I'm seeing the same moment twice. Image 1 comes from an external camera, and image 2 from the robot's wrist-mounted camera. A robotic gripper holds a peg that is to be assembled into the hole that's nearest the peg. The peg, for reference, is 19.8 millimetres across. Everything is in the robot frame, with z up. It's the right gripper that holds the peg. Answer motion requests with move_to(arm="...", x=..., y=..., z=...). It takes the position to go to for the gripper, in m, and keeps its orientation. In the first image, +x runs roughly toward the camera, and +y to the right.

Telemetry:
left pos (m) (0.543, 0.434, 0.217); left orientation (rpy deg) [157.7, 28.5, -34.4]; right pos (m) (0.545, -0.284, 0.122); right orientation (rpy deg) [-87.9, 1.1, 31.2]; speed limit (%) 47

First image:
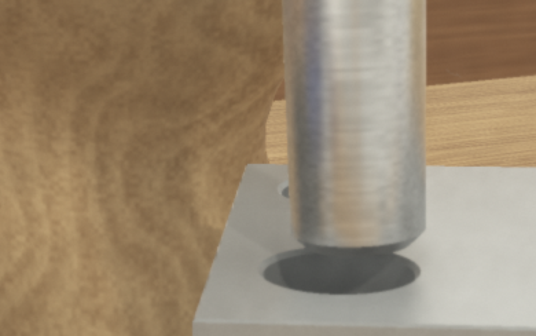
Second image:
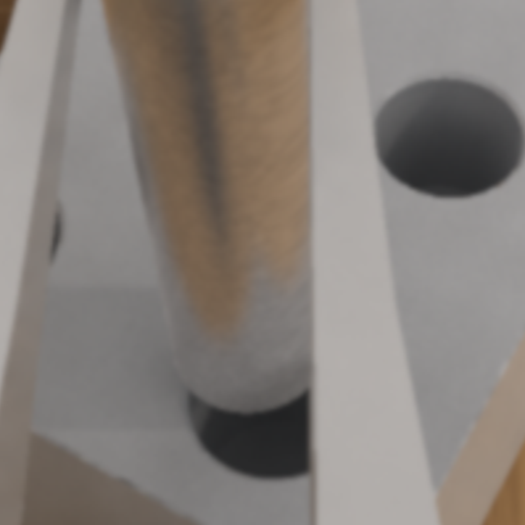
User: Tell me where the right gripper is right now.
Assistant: (0.545, -0.284, 0.122)
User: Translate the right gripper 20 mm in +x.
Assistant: move_to(arm="right", x=0.565, y=-0.284, z=0.122)
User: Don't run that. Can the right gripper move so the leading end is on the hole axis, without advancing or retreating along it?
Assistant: move_to(arm="right", x=0.550, y=-0.287, z=0.122)
